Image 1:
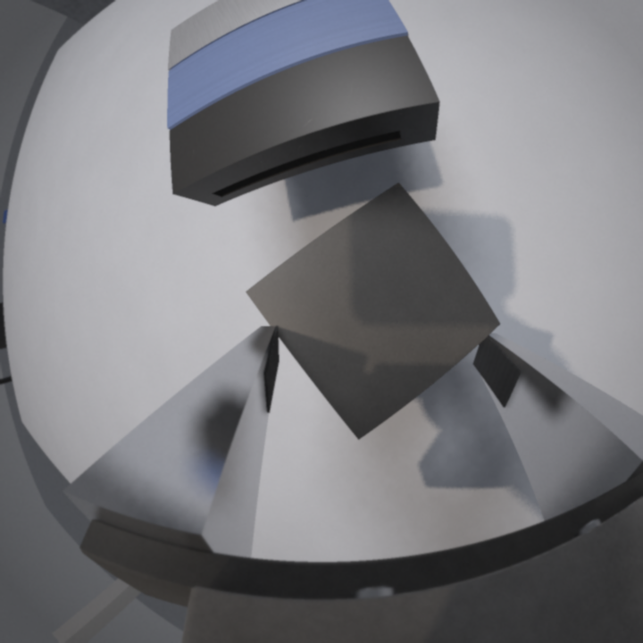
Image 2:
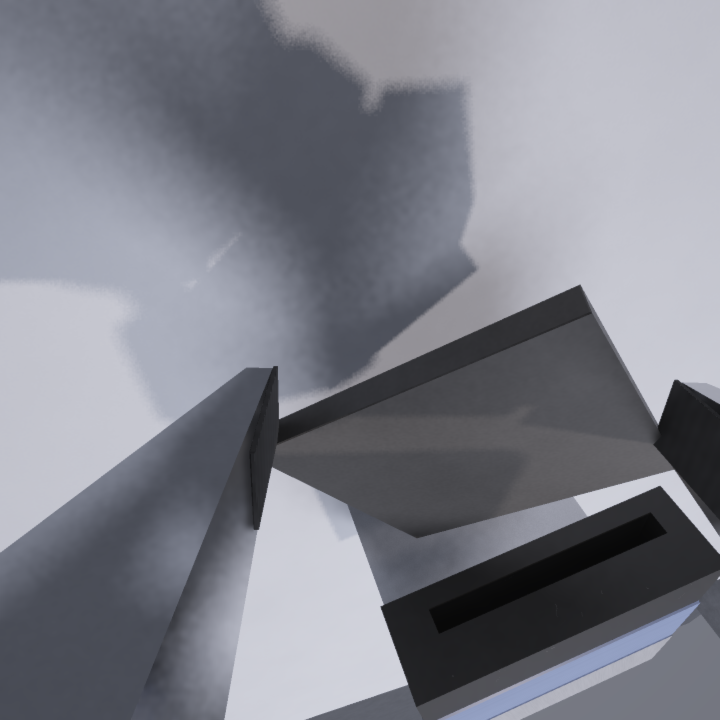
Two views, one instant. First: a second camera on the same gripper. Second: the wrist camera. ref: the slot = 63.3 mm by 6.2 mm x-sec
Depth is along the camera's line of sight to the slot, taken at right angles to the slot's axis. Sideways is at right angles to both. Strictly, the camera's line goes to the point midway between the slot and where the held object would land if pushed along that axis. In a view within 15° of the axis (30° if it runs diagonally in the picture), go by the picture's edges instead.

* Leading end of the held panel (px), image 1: (324, 234)
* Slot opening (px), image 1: (299, 162)
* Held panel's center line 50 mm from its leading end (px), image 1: (416, 357)
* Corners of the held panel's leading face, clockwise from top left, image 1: (245, 291), (398, 182), (395, 188), (249, 293)
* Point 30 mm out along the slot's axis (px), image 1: (318, 254)
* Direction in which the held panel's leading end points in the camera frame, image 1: [-0.60, -0.80, 0.01]
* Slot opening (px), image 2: (548, 570)
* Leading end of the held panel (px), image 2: (530, 496)
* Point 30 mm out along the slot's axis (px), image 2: (559, 518)
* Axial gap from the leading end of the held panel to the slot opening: 23 mm
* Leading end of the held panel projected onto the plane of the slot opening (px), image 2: (526, 536)
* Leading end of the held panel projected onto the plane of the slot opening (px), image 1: (311, 172)

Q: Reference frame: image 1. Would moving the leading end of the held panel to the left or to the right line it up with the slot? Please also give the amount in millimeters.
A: Left, 3 mm

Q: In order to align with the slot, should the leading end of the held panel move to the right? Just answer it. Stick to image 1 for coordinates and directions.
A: No

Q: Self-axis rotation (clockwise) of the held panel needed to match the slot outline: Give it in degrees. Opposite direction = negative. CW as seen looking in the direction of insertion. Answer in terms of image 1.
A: -19

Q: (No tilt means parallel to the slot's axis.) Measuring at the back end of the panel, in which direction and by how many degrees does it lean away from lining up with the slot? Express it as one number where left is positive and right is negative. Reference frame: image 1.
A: -26°

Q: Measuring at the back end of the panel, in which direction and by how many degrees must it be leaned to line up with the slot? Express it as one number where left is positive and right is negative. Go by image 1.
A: +26°

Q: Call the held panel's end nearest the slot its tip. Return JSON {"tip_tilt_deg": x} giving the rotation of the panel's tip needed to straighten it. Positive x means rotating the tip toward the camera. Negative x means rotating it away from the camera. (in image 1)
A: {"tip_tilt_deg": 4}

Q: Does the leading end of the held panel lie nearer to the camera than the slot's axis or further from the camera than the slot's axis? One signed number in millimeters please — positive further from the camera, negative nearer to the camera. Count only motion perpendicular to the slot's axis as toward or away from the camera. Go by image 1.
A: 9

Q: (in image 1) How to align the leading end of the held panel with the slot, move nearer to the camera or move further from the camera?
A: Nearer

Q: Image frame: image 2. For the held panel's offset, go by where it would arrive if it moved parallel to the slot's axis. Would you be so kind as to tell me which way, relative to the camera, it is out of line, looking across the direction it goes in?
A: Away from the camera
